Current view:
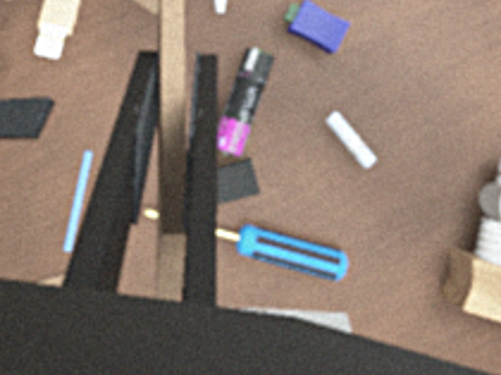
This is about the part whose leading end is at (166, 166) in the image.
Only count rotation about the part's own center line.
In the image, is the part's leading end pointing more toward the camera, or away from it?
away

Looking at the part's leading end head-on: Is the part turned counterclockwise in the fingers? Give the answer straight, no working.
no
